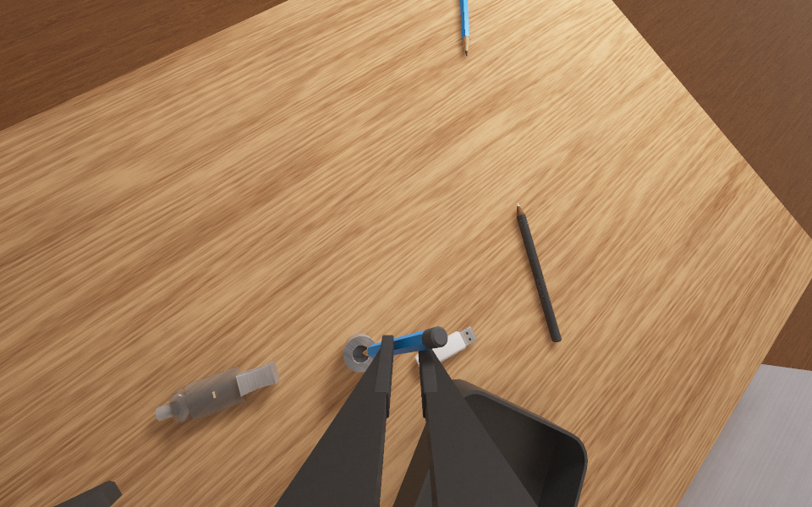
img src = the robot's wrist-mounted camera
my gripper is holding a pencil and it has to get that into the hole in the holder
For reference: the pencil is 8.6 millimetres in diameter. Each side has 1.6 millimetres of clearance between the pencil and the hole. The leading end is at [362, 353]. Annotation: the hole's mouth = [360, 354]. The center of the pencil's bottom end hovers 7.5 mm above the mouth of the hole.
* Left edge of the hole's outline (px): [352, 354]
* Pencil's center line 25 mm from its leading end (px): [377, 350]
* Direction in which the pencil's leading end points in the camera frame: [-0.47, 0.35, 0.81]
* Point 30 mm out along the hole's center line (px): [363, 361]
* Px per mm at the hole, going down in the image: 1.5
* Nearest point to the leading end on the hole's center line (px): [361, 355]
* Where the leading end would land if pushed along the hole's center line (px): [361, 351]
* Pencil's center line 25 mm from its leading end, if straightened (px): [365, 360]
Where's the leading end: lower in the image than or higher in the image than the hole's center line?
Higher
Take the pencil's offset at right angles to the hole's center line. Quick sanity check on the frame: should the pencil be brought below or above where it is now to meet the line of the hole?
Below
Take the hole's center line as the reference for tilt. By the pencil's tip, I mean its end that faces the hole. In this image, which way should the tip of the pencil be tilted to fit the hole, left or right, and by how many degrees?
Right, 17 degrees
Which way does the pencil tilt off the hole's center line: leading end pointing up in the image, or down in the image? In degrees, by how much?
12 deg down
